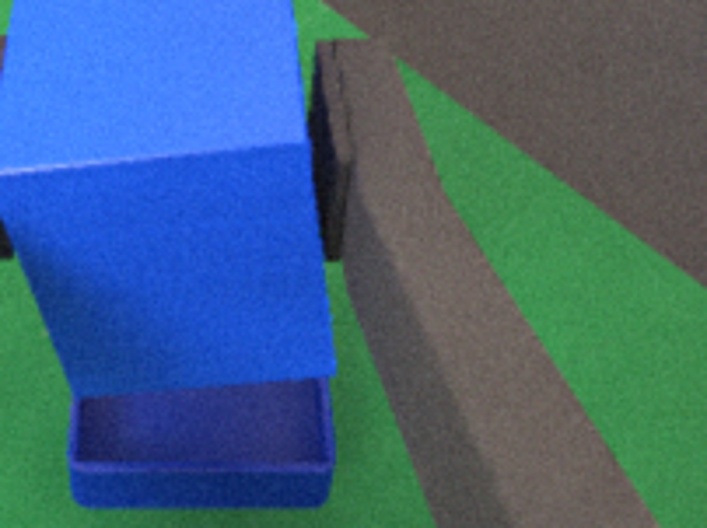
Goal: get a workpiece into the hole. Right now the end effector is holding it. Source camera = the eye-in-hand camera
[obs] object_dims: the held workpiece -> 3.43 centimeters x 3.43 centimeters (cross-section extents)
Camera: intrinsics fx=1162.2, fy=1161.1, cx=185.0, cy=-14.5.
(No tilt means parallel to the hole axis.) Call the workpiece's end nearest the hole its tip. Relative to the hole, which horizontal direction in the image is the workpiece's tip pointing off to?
Right
